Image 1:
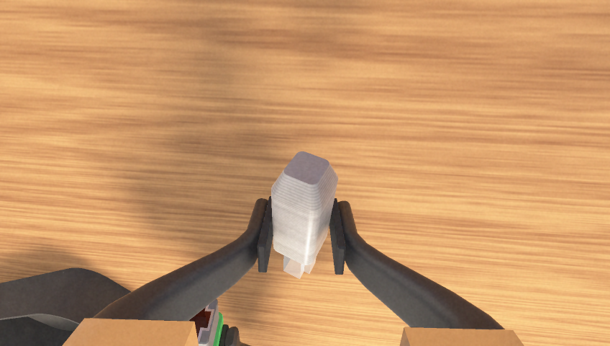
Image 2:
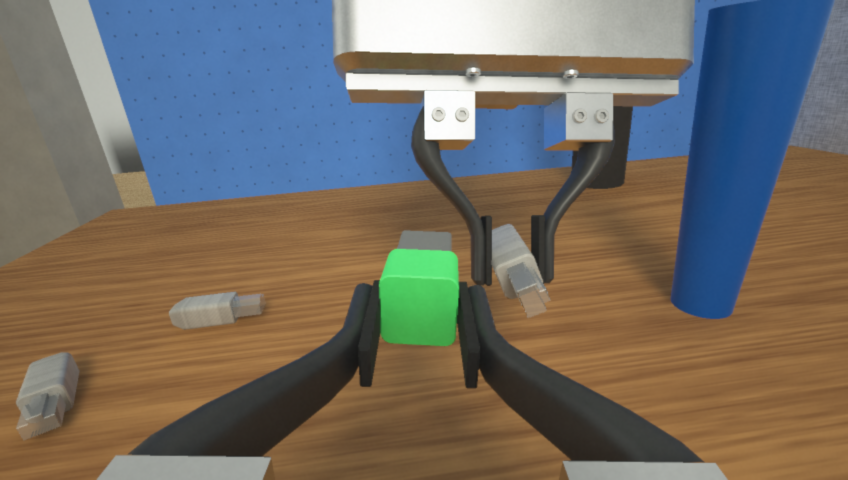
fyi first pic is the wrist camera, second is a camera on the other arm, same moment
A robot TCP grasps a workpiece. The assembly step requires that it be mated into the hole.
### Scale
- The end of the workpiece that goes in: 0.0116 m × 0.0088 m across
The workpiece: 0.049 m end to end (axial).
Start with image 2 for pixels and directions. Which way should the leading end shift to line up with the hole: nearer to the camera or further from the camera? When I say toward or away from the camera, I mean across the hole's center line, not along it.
nearer
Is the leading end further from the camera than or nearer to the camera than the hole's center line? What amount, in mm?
further, 25.6 mm
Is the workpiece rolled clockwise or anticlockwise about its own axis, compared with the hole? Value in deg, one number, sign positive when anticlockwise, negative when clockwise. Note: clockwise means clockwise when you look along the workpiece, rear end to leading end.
-25
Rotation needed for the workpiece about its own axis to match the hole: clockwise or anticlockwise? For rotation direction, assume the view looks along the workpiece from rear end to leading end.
anticlockwise
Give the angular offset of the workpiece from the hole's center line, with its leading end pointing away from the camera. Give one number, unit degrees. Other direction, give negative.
+3
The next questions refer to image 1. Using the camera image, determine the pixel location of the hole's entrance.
[192, 318]
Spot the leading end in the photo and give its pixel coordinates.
[298, 262]
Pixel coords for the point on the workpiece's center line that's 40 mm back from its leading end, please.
[304, 190]
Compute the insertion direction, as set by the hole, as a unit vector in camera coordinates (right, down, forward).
[-0.17, 0.71, 0.68]
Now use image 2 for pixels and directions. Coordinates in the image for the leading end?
[532, 301]
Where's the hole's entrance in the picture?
[426, 254]
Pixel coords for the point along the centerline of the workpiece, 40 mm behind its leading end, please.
[503, 247]
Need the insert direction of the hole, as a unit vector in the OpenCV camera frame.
[-0.06, 0.39, -0.92]
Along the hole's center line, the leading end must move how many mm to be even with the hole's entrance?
9.3 mm
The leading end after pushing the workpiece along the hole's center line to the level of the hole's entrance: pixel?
[538, 317]
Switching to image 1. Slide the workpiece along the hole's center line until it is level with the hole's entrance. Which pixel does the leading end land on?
[295, 274]
